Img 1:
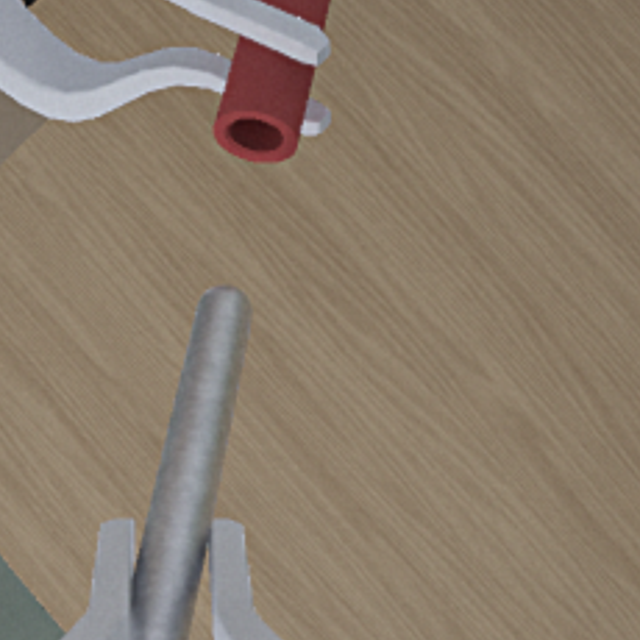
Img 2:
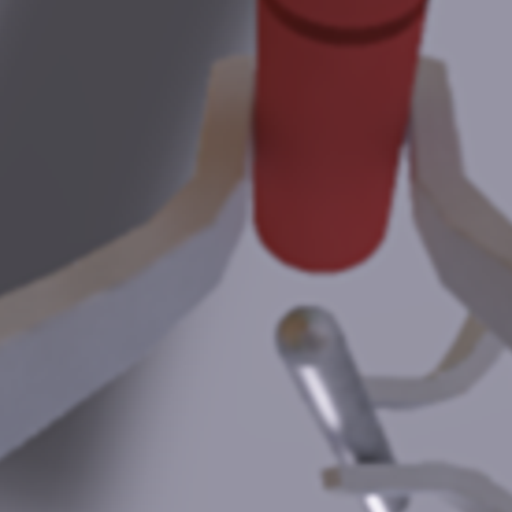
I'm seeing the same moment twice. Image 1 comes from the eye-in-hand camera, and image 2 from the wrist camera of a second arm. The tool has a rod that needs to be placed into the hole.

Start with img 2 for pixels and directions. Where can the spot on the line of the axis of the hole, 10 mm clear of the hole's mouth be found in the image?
(314, 277)
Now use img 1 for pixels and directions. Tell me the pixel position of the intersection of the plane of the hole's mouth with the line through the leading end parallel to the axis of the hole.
(265, 141)
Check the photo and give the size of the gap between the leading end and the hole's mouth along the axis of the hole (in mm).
21.7 mm
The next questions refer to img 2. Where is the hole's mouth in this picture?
(320, 215)
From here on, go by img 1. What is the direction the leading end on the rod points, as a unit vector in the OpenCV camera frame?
[0.18, -0.85, 0.49]
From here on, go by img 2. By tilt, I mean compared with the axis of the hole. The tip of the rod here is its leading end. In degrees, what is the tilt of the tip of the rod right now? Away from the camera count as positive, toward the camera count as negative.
-5°
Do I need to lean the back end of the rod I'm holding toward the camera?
Yes.
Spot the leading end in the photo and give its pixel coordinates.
(302, 325)
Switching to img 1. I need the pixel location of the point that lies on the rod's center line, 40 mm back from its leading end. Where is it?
(158, 617)
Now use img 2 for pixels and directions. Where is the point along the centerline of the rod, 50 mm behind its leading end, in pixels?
(374, 475)
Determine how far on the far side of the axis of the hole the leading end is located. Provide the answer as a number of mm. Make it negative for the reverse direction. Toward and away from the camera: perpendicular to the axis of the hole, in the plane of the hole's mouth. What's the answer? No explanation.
1.3
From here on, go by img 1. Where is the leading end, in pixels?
(229, 292)
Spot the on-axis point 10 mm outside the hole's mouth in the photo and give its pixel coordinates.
(238, 203)
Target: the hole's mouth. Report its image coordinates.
(255, 137)
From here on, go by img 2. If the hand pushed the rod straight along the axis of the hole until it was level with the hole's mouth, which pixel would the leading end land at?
(313, 201)
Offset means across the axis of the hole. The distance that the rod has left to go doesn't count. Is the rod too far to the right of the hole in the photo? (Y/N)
N
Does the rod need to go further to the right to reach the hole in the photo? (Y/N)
Y
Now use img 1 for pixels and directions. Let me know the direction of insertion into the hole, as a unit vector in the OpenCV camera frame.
[0.22, -0.93, 0.28]
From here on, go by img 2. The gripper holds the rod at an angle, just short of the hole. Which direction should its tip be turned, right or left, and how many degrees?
Right, 12 degrees
